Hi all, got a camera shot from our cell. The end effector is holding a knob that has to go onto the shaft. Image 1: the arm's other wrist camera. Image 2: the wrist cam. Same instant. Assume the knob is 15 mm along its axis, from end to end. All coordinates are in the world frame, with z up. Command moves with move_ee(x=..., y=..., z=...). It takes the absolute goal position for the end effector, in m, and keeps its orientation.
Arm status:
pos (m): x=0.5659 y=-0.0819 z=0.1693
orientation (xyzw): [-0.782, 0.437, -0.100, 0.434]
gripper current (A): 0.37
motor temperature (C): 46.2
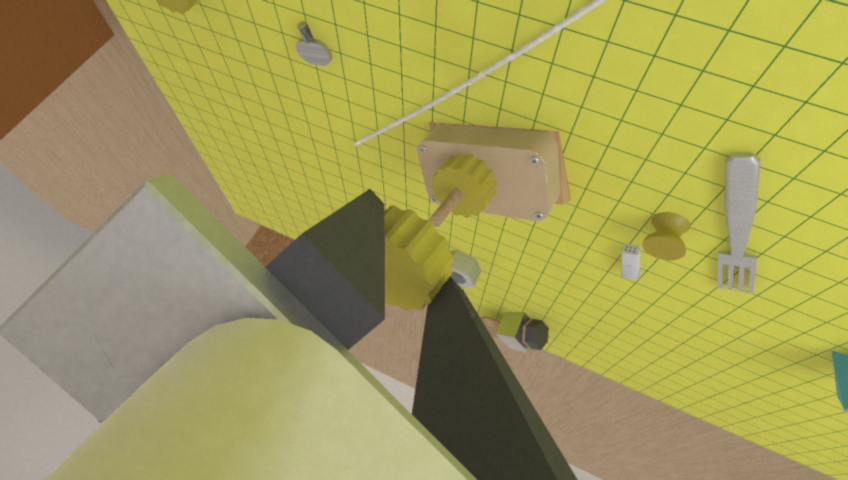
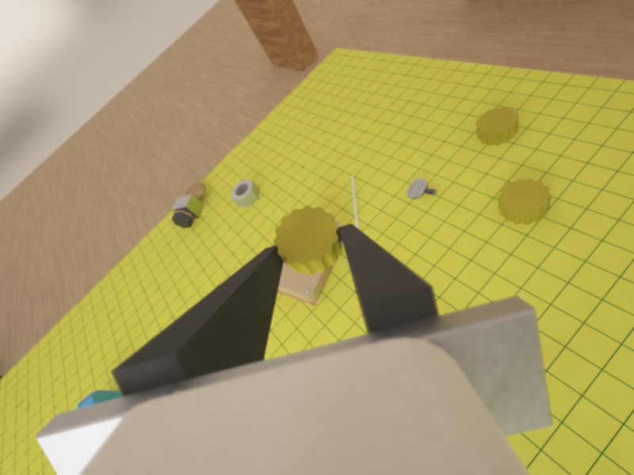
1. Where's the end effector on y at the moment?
-0.0819 m
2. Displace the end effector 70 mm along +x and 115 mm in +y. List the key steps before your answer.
Now at x=0.5659 y=-0.0819 z=0.1693
Move by x=0.0700 y=0.1150 z=0.0000
x: 0.5659 + 0.0700 = 0.6359
y: -0.0819 + 0.1150 = 0.0331
z: 0.1693 + 0.0000 = 0.1693
Answer: move_ee(x=0.6359, y=0.0331, z=0.1693)
